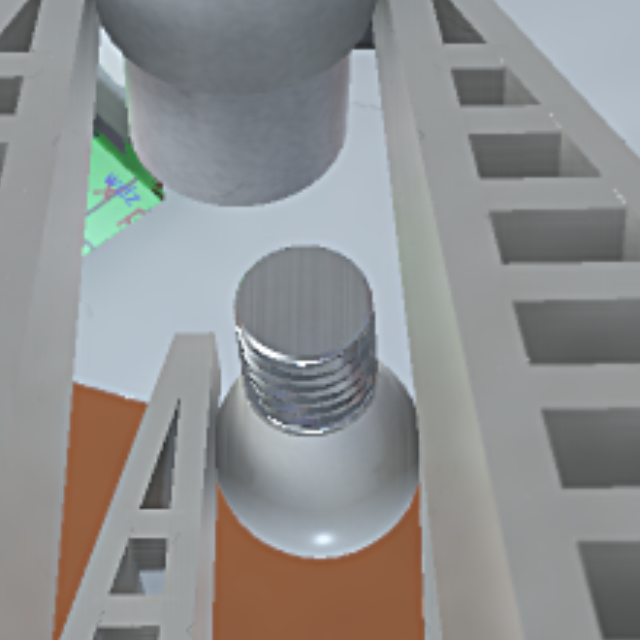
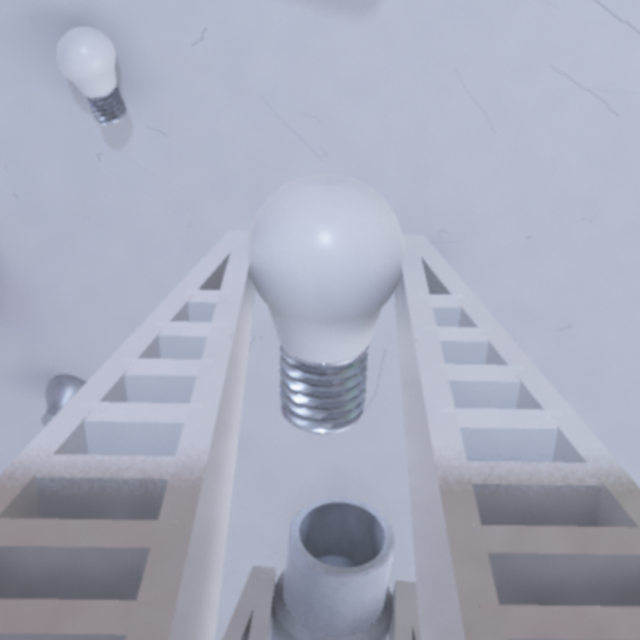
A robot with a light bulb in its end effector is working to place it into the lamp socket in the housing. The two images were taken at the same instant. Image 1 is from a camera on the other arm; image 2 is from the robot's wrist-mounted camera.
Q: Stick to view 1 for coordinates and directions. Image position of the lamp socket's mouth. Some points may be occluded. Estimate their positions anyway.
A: (238, 122)

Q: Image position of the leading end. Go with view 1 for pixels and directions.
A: (302, 300)

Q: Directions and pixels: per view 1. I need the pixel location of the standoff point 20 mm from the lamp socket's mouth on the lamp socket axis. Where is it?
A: (241, 277)

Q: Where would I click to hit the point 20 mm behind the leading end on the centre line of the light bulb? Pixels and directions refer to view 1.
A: (315, 421)

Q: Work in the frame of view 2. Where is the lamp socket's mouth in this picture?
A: (342, 533)

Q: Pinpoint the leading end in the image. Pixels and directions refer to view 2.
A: (322, 408)

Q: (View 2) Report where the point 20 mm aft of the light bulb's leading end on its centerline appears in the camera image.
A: (325, 284)

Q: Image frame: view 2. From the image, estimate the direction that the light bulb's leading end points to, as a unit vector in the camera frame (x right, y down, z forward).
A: [-0.03, 0.87, 0.49]

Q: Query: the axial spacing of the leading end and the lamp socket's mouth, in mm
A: 23.5

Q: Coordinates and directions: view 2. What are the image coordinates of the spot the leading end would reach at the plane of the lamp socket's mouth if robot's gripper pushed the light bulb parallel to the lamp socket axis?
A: (308, 530)

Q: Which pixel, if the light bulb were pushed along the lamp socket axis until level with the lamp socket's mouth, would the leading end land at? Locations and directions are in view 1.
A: (307, 120)

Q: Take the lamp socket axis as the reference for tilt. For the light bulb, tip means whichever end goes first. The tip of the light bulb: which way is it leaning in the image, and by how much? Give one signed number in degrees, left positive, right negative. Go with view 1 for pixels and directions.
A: 4°

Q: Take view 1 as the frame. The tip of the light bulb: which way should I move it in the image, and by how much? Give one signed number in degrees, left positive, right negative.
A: -4°

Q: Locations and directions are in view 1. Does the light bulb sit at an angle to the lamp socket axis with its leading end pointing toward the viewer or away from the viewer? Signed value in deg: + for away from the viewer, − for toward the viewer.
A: 0

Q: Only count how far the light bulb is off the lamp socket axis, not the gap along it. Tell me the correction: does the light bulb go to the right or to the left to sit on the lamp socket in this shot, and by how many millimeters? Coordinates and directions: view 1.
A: To the left, 5.1 millimeters

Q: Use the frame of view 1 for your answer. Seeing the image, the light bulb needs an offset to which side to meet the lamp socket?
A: The left
